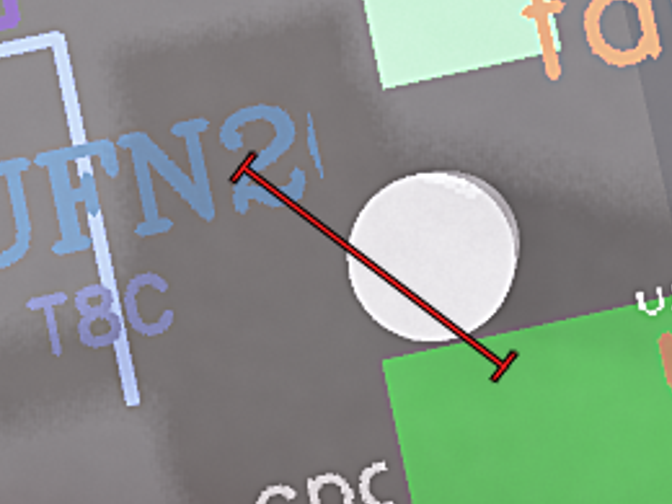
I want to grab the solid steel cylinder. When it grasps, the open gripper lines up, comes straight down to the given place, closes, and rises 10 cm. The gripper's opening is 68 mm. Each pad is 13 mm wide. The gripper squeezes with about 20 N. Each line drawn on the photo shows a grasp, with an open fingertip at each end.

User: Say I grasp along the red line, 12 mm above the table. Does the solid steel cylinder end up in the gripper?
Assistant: Yes.
